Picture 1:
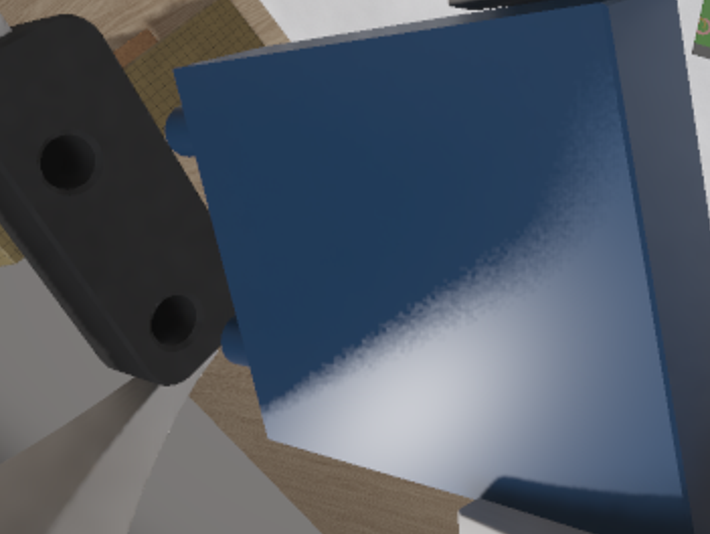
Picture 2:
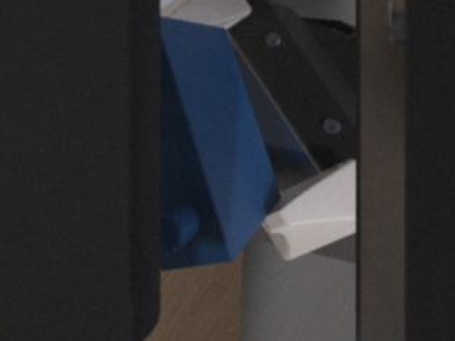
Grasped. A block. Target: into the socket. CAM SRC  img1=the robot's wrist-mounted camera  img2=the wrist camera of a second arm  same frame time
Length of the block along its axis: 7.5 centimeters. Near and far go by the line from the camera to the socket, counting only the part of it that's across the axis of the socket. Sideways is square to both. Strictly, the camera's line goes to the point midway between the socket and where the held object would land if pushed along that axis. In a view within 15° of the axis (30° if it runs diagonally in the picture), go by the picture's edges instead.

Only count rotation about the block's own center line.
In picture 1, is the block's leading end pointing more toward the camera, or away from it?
away
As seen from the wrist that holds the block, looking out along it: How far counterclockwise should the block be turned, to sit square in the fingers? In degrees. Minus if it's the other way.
-15
